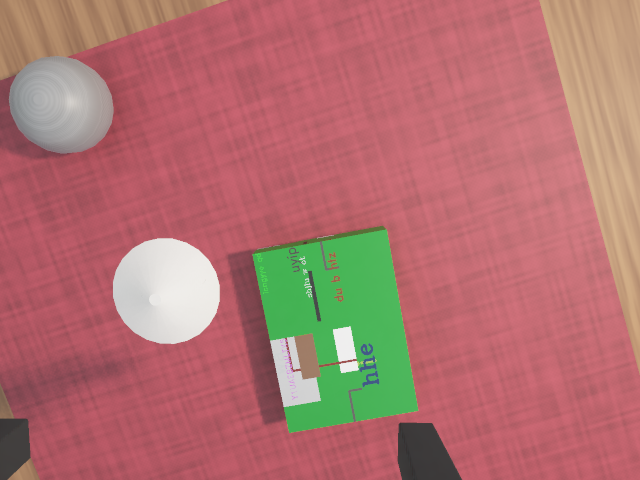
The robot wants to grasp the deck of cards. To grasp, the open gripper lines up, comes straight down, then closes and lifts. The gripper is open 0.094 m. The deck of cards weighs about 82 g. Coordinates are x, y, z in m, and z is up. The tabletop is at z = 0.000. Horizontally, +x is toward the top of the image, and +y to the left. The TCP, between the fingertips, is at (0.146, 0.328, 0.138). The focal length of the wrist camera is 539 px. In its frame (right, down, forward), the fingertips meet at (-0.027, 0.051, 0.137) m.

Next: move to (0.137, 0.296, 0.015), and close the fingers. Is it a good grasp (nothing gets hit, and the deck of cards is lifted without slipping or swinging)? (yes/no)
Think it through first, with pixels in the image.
Open fingertips: (237, 333) and (432, 334)
Their height above the table: 0.015 m
Way in: clear.
The fingers overlap it by 0.003 m from their tips.
Width at the pads: 0.066 m
Once gripped, the pads press on it about 10° from head-on.
Weight: about 82 g
Center of mass: (336, 328), 0.001 m horizontally from the middle of where it's gripped
The pads can hold that.
Answer: yes

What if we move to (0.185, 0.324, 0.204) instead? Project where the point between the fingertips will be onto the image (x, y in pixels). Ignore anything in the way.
(123, 405)

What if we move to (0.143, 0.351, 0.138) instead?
(123, 450)

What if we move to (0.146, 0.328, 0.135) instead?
(215, 435)
